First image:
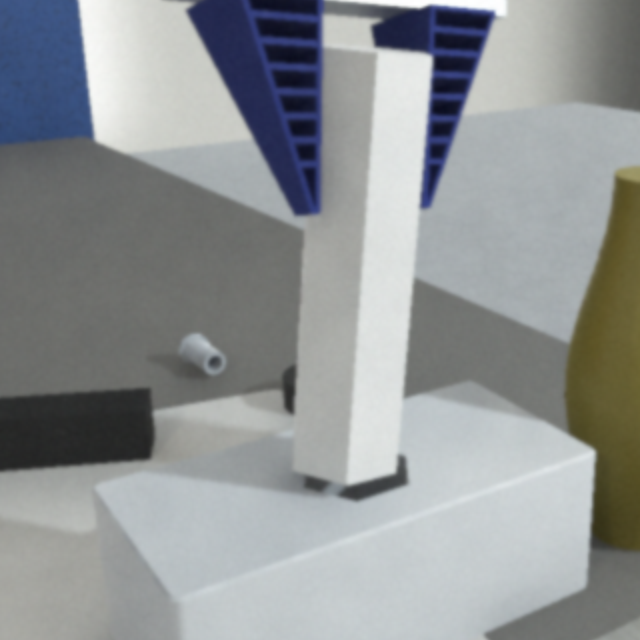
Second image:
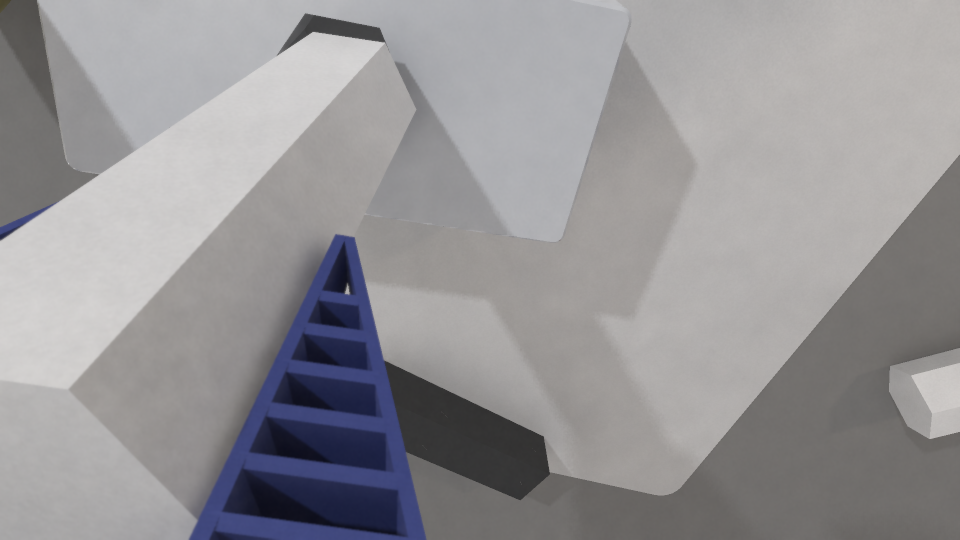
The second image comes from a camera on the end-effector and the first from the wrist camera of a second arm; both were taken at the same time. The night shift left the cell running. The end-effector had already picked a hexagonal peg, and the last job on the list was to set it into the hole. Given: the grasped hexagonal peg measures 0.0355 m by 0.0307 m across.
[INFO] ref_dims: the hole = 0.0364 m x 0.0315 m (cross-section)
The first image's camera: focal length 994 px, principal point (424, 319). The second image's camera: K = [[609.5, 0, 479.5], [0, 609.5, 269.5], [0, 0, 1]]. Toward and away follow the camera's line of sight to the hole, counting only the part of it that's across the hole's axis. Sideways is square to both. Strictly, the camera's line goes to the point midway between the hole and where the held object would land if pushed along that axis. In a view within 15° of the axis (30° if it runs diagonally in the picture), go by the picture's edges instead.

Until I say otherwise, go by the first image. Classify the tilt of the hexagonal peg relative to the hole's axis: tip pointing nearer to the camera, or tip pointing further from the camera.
nearer
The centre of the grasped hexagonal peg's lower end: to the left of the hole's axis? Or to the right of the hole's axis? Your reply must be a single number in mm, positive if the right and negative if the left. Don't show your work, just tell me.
-4
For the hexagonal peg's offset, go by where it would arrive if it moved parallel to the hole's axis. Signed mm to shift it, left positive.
-4 mm
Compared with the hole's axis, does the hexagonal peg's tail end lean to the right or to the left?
right
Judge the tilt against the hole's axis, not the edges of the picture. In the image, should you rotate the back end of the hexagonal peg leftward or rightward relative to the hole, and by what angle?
Leftward, 5.3°
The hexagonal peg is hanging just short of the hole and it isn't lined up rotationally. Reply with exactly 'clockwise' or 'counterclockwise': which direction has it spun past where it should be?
counterclockwise
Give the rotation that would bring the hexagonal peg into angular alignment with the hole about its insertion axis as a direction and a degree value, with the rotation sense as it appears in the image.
clockwise 3.7 deg
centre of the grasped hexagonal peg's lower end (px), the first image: (343, 459)
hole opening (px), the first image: (356, 471)
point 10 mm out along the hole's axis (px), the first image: (355, 442)
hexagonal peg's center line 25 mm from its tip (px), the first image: (348, 383)
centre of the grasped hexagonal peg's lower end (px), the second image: (348, 99)
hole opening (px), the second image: (338, 83)
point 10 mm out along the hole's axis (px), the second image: (332, 95)
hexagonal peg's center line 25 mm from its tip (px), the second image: (320, 131)
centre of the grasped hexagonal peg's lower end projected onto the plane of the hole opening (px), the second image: (350, 94)
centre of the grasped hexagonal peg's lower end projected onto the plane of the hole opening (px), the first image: (343, 471)
